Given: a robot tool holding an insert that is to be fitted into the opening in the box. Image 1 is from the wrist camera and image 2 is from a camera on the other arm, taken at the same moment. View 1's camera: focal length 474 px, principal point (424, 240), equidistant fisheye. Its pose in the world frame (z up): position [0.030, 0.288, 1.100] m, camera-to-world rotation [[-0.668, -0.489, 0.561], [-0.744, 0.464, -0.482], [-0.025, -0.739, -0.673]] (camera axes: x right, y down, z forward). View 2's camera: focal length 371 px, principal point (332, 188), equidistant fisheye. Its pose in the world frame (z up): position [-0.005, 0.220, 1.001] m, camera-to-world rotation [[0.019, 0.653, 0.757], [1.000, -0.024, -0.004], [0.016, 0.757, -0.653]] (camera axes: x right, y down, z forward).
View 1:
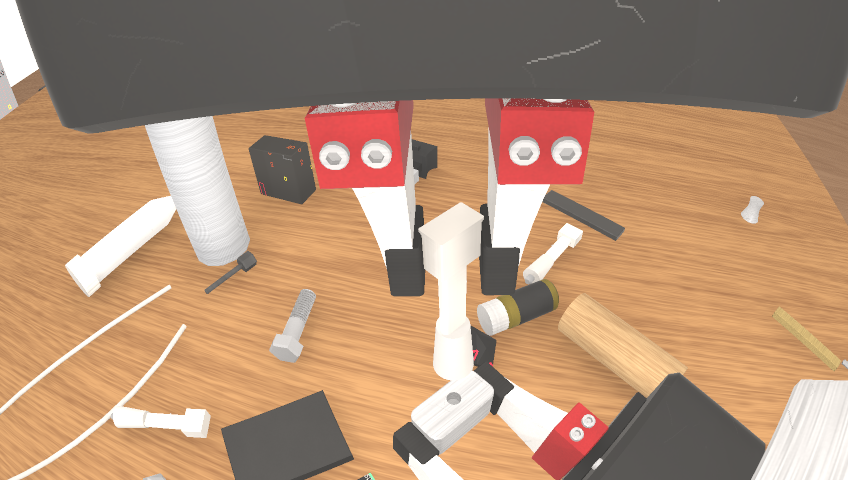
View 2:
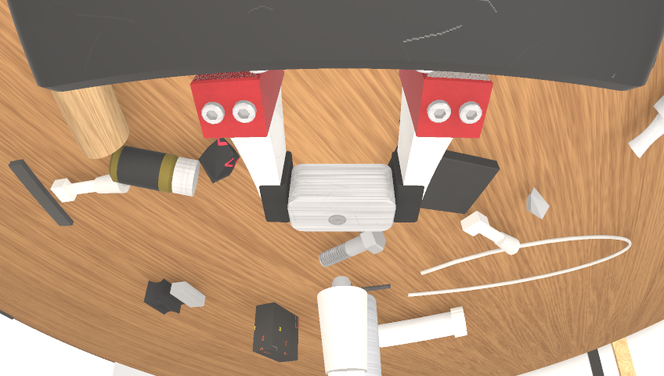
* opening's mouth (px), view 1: (453, 398)
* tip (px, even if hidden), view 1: (453, 371)
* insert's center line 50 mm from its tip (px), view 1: (452, 278)
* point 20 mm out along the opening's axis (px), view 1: (456, 371)
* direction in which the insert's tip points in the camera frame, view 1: [0.05, 0.74, 0.67]
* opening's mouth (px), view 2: (337, 220)
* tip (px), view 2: (341, 279)
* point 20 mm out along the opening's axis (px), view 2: (336, 274)
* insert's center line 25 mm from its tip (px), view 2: (345, 361)
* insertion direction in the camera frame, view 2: [0.02, -0.76, 0.65]
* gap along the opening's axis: 21 mm
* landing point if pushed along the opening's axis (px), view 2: (341, 220)
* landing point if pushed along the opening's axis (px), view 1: (450, 400)
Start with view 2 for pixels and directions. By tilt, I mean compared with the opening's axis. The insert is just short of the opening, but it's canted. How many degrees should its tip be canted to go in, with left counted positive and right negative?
-3°
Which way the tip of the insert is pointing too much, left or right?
It points too much to the left.
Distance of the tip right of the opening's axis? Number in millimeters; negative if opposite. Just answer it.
1
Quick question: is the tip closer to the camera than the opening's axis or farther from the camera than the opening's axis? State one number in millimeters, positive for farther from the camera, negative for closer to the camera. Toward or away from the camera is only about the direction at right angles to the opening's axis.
0
